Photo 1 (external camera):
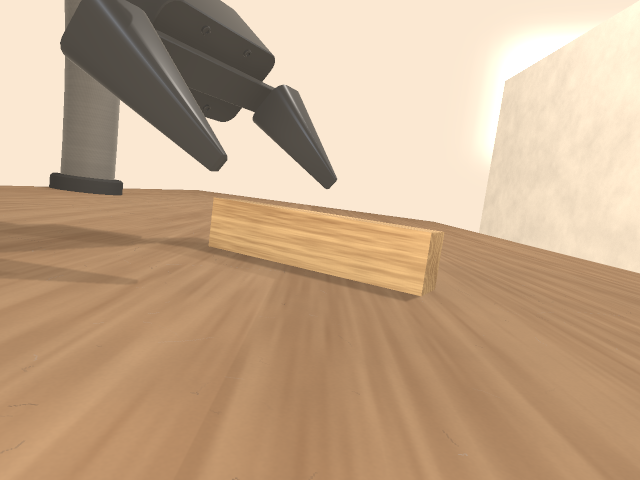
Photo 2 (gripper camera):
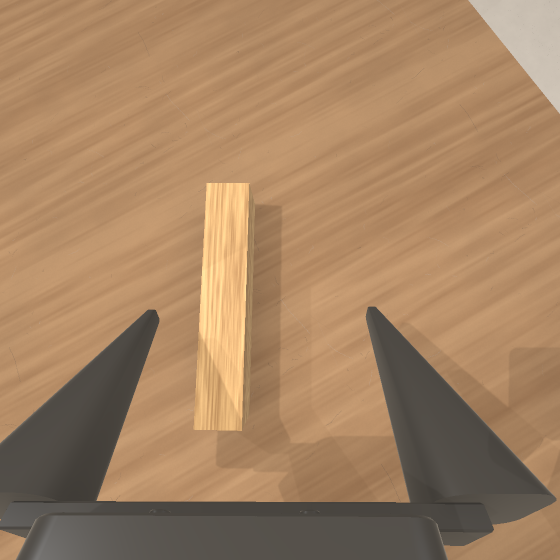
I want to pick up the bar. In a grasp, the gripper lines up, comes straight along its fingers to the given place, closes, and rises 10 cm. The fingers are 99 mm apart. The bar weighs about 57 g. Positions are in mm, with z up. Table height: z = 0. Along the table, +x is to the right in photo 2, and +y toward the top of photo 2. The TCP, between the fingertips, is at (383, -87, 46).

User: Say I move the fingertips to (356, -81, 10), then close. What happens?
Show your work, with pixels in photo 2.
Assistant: Open fingertips: (140, 307) and (305, 304)
Their height above the table: 10 mm
Way in: clear.
The fingers overlap it by 36 mm from their tips.
Width at the pads: 25 mm
Once gripped, the pads press on it head-on.
Weight: about 57 g
Center of mass: (228, 301)
The pads can hold that.
Answer: It's held firmly, and lifts cleanly.
